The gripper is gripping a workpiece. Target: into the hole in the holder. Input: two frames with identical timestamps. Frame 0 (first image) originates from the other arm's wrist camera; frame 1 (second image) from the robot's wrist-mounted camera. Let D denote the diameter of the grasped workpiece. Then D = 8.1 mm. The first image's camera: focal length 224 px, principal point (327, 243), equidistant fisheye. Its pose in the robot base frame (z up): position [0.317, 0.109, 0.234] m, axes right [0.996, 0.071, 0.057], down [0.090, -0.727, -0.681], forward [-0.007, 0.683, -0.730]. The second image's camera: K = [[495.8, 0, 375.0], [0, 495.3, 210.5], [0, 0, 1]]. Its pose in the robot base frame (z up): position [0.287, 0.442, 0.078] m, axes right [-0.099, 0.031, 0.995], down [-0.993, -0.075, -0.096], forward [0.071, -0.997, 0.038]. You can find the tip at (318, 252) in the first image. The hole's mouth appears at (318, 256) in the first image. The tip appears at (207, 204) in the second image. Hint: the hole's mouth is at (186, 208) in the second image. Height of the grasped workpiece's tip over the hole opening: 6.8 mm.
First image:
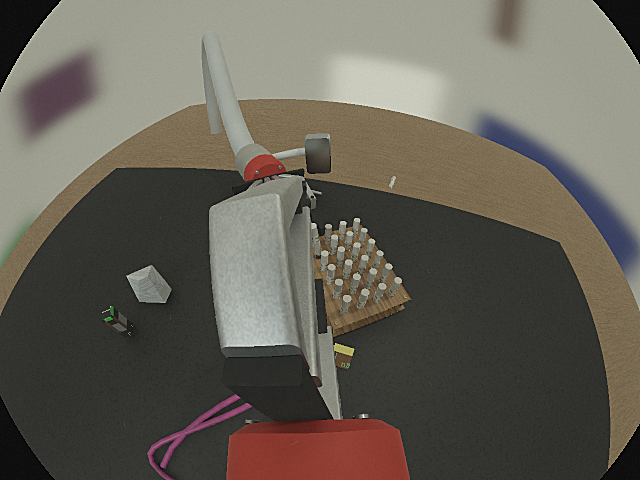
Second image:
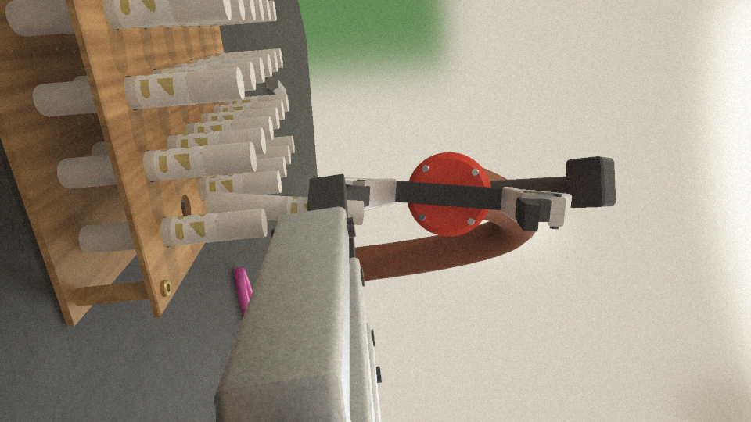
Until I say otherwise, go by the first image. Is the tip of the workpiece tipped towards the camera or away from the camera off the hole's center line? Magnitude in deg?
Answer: away, 7.4°
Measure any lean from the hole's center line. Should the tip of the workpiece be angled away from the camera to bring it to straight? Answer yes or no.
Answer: no
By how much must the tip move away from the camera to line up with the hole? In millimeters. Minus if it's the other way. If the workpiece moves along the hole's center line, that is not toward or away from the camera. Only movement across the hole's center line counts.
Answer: 0
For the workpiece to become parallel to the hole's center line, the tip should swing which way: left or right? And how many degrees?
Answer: left, 8.7°
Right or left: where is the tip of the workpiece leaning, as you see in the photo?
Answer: right
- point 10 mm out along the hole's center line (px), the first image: (318, 251)
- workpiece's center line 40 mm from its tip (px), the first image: (313, 231)
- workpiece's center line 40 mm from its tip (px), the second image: (332, 211)
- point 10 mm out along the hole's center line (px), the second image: (217, 205)
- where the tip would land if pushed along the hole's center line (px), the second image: (186, 206)
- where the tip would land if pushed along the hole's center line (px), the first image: (318, 256)
